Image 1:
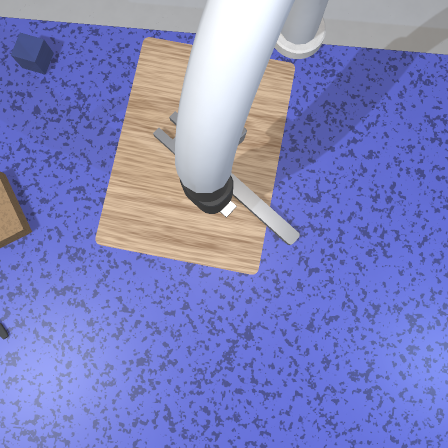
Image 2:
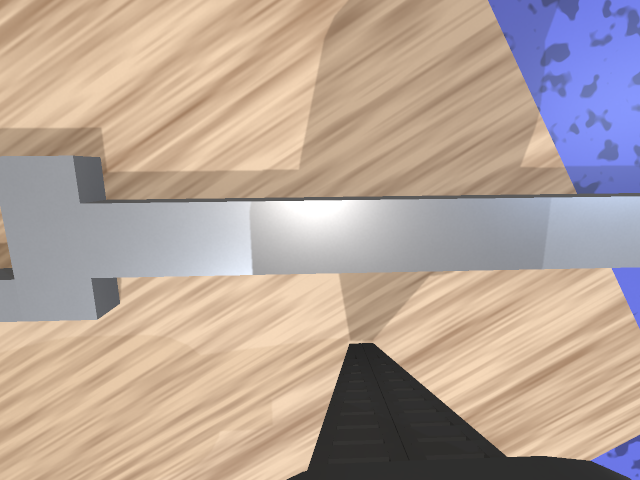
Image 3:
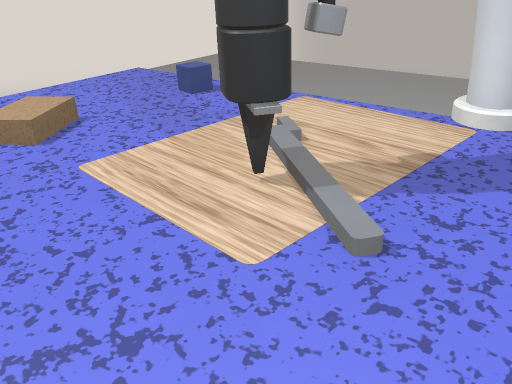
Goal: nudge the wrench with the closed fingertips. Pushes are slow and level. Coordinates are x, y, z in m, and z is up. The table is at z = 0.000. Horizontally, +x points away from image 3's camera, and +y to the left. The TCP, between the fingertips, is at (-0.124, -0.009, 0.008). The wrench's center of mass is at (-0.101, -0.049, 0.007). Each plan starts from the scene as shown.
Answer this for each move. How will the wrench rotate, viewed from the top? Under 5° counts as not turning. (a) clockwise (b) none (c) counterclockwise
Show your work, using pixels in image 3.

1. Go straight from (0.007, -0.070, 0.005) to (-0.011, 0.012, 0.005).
Center of mass: (299, 162)
Path: (309, 127) to (238, 134)
Looking along the push, its line passes 0.101 m right of the center of mass.
Pushing on the right turns it counterclockwise.
Answer: c

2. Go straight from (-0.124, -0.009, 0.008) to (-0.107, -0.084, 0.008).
Center of mass: (299, 162)
Path: (258, 171) to (337, 161)
Looking along the push, its line passes 0.013 m right of the center of mass.
Pushing on the right turns it counterclockwise.
Answer: c

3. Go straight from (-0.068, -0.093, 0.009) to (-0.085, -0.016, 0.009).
Center of mass: (299, 162)
Path: (340, 145) to (264, 154)
Looking along the push, its line passes 0.023 m right of the center of mass.
Pushing on the right turns it counterclockwise.
Answer: c
